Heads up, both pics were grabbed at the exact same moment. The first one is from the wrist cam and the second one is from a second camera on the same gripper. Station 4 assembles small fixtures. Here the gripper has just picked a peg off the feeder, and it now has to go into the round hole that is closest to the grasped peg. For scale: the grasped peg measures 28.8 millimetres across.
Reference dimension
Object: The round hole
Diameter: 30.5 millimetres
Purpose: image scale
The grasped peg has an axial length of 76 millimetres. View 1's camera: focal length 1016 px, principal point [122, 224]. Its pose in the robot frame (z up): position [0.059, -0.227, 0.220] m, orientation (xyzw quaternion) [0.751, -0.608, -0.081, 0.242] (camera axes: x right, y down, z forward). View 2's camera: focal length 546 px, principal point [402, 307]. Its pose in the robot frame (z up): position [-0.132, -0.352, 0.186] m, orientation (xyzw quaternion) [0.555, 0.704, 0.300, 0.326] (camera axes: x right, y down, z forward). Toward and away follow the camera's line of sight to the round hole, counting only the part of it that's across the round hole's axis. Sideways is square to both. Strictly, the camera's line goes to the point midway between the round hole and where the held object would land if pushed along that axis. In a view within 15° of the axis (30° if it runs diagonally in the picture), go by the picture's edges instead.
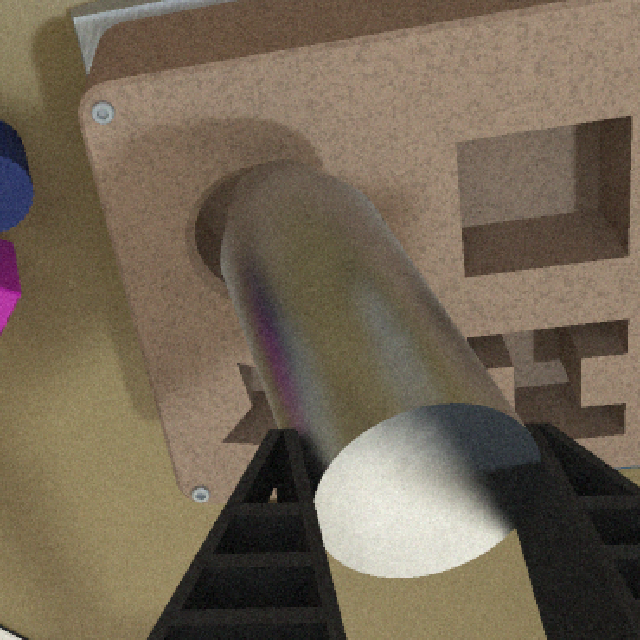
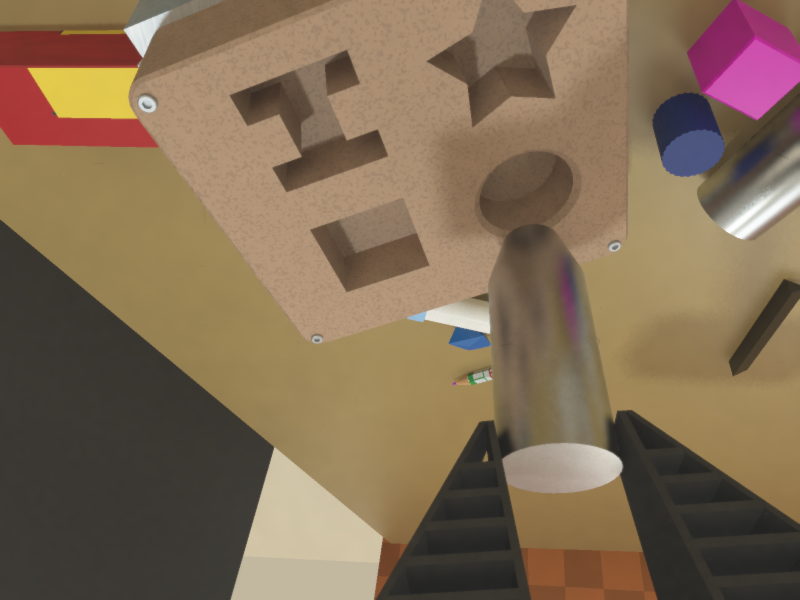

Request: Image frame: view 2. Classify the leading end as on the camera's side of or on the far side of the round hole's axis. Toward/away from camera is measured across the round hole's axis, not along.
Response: Far side
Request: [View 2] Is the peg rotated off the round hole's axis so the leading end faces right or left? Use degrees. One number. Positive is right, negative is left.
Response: 11
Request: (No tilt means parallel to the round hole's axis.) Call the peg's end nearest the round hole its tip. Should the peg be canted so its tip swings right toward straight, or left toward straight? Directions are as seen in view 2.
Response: Left
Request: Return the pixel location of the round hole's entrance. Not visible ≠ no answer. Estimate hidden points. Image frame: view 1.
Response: [270, 239]
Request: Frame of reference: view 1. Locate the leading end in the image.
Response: [278, 203]
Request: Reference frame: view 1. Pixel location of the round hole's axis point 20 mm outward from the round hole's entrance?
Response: [273, 296]
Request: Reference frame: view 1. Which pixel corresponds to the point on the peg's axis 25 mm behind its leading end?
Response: [314, 274]
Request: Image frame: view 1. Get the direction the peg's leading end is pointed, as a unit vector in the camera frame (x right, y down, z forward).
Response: [-0.11, -0.49, 0.87]
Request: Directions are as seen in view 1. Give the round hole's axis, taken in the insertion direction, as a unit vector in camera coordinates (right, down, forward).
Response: [0.09, -0.52, 0.85]
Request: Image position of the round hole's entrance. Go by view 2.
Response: [527, 197]
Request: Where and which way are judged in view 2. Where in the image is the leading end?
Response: [530, 245]
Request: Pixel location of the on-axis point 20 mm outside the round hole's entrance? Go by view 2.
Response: [547, 237]
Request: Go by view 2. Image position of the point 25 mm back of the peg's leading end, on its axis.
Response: [538, 304]
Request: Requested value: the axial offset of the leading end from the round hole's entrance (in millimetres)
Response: 8.4
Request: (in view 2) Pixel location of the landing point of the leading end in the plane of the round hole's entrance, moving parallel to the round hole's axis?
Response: [523, 229]
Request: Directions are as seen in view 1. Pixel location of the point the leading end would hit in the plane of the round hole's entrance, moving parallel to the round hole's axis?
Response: [276, 182]
